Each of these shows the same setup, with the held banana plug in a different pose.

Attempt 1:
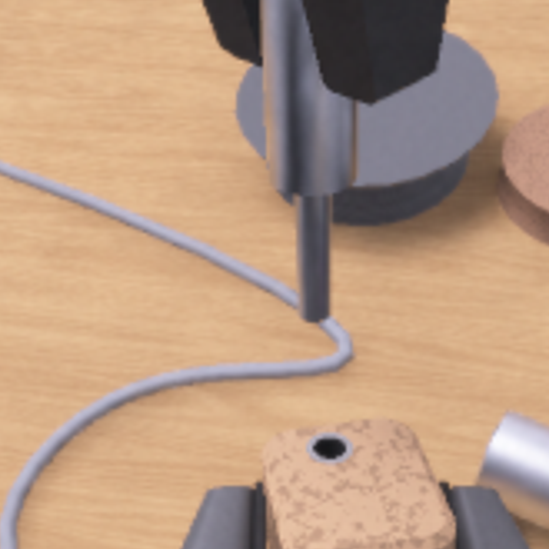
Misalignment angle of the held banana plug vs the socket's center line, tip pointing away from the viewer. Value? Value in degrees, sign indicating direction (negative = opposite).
0
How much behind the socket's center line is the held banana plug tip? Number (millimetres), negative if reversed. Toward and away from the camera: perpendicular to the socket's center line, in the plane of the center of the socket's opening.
3.0
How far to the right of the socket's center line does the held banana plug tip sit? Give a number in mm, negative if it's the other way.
-1.6
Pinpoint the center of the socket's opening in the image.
[329, 448]
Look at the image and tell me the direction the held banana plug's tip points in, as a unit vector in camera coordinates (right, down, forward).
[0.04, 0.84, 0.54]

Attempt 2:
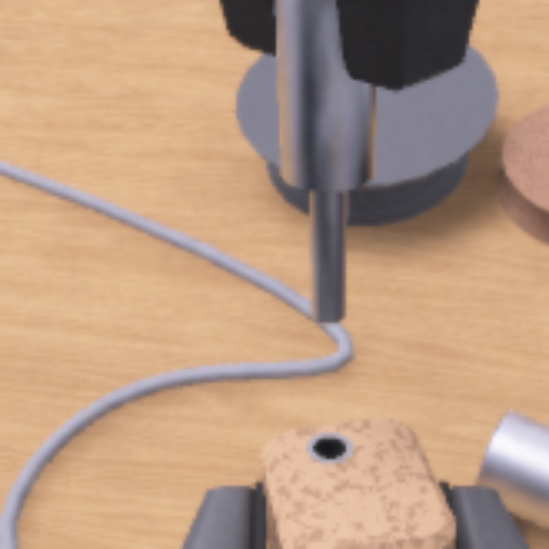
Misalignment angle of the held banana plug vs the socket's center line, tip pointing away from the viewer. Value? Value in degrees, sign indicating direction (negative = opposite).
0
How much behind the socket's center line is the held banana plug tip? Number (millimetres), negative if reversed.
0.0
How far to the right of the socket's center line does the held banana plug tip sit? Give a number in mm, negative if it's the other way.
0.0
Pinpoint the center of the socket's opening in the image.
[329, 448]
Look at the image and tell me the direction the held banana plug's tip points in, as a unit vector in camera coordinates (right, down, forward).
[0.04, 0.84, 0.54]

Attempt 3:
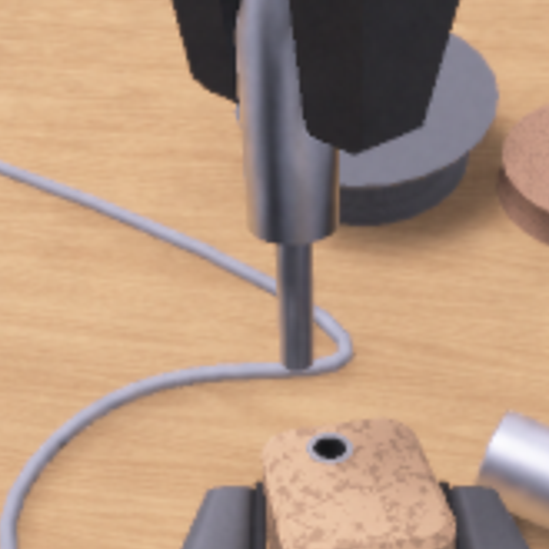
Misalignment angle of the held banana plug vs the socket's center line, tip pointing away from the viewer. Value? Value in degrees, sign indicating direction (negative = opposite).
0
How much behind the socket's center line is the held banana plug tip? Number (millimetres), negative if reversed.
-3.4
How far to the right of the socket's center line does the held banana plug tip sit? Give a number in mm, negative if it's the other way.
-3.7
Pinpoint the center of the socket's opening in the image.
[329, 448]
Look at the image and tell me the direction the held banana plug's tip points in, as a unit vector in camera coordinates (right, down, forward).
[0.04, 0.84, 0.54]

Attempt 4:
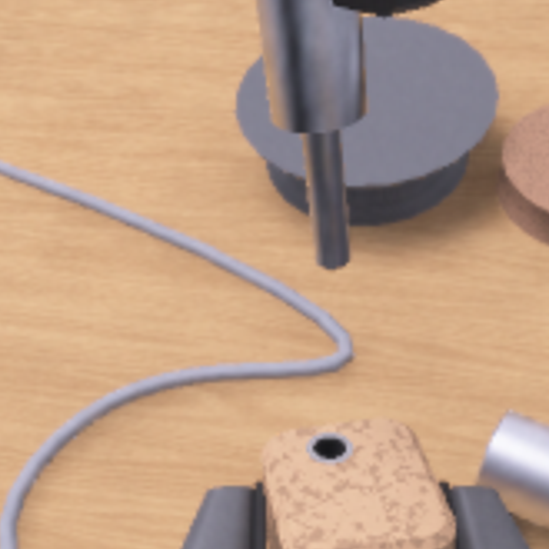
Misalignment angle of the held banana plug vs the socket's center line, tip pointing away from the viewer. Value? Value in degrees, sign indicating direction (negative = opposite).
4
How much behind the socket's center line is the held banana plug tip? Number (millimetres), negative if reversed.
0.8
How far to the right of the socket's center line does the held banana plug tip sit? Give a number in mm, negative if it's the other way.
0.6
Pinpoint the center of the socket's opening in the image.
[329, 448]
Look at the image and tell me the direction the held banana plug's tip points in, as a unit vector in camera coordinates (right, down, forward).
[0.12, 0.80, 0.58]

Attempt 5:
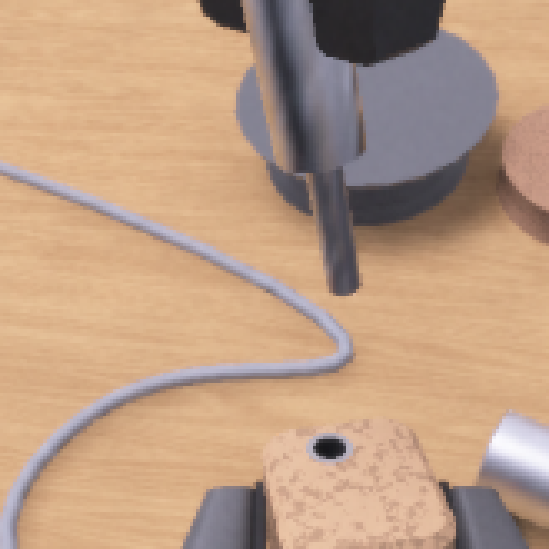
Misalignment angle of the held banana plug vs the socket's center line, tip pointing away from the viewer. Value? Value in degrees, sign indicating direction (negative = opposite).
5
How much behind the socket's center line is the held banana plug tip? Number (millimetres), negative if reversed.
2.2
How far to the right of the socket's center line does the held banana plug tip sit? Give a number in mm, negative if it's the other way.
1.9
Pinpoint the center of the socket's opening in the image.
[329, 448]
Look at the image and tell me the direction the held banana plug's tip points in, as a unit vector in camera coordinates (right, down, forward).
[0.19, 0.79, 0.59]

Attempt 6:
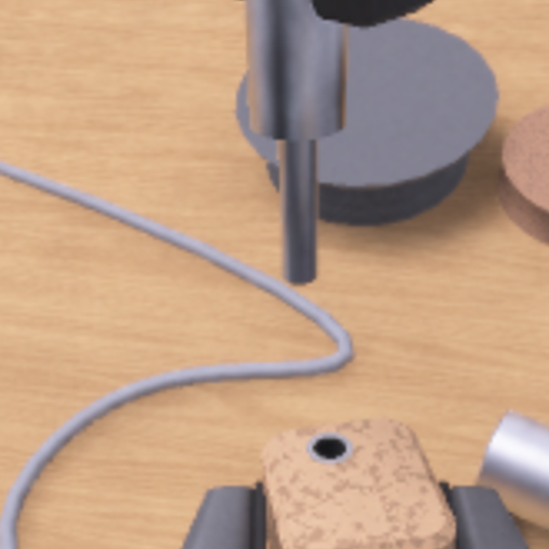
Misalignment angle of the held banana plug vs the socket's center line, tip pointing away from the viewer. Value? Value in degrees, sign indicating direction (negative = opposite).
0
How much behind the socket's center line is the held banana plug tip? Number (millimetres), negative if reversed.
-1.0
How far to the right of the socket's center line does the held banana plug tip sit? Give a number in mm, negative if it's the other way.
-3.2
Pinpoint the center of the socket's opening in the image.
[329, 448]
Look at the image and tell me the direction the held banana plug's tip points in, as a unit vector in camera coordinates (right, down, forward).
[0.03, 0.85, 0.53]

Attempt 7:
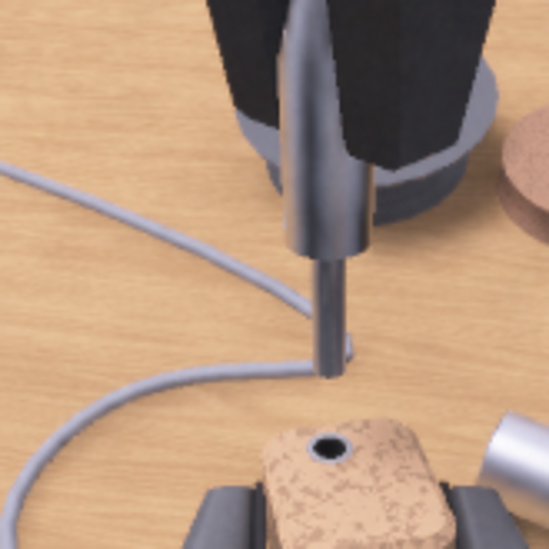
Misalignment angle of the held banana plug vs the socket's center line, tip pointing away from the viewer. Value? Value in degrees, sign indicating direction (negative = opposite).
0
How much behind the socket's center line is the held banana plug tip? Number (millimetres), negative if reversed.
0.1
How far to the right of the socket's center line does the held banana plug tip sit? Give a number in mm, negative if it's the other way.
0.0
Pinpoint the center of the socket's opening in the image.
[329, 448]
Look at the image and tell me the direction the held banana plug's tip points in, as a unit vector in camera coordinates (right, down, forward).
[0.04, 0.84, 0.54]

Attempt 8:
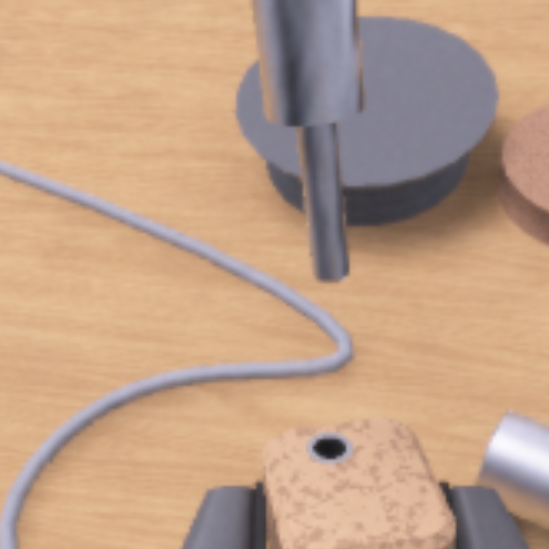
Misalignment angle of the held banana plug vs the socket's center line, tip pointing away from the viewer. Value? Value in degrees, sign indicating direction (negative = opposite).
-4
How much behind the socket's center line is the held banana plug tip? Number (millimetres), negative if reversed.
-4.1
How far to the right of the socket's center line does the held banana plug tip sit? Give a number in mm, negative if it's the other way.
0.3
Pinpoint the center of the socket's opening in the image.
[329, 448]
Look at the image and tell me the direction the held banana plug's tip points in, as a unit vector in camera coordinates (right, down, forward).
[0.12, 0.88, 0.47]
